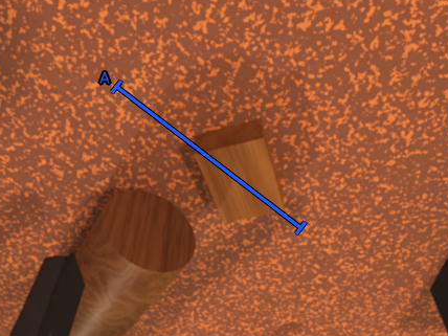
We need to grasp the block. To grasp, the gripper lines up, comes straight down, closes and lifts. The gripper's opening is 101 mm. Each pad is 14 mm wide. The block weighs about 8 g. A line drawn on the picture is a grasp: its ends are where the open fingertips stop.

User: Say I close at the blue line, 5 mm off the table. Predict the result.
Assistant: It's held firmly, and lifts cleanly.
